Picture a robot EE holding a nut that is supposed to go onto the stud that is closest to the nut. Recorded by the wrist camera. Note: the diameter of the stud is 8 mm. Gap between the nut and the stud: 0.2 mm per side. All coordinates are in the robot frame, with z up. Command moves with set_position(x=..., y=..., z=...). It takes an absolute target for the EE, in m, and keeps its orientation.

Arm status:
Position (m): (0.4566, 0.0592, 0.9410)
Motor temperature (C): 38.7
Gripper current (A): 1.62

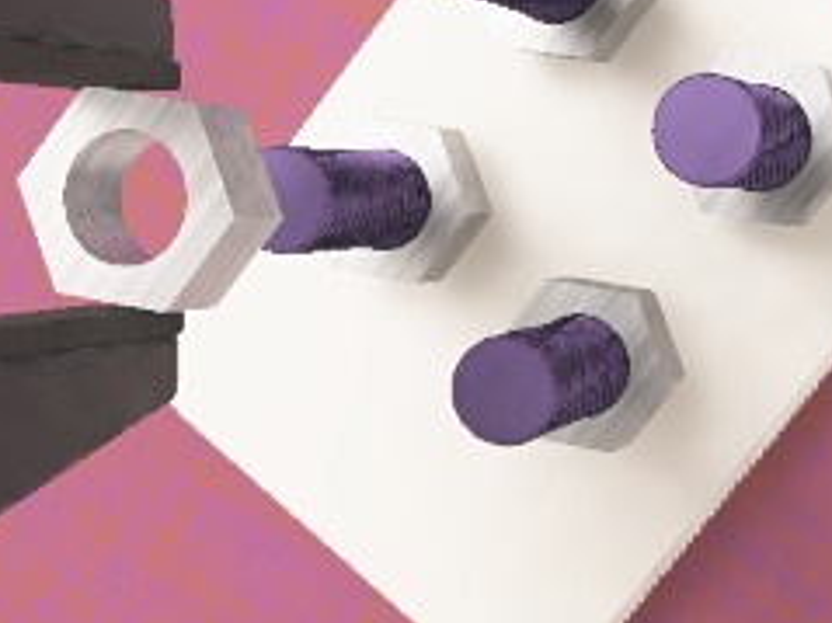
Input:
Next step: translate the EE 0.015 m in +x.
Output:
set_position(x=0.4716, y=0.0592, z=0.9410)
